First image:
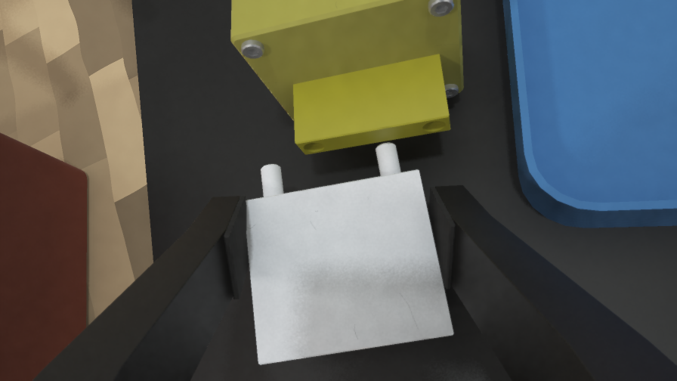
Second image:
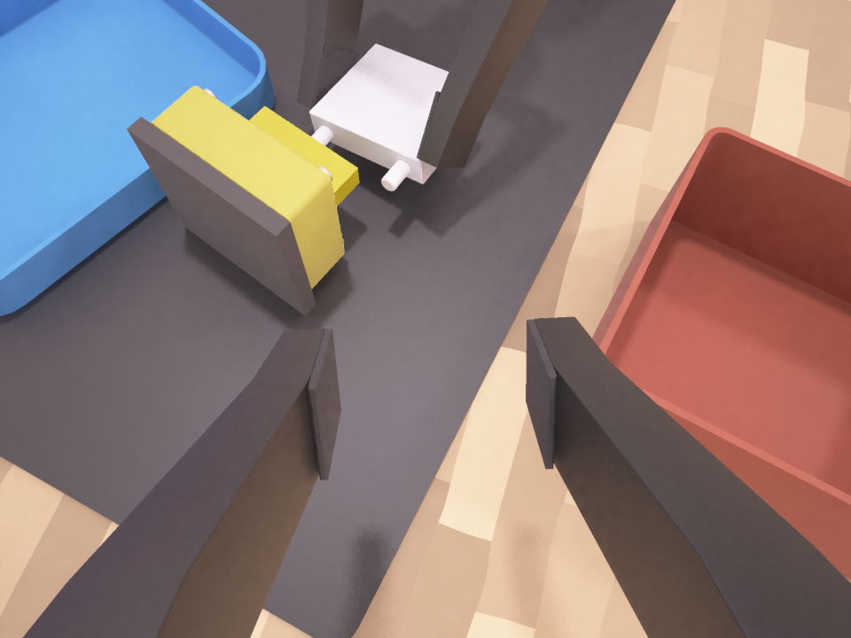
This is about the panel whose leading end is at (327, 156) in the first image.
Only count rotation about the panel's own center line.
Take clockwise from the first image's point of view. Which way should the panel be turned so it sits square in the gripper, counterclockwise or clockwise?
clockwise
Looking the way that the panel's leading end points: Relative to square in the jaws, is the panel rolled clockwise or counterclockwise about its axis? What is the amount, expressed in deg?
6° counterclockwise
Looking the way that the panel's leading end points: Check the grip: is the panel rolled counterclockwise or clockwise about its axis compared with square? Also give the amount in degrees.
6° counterclockwise
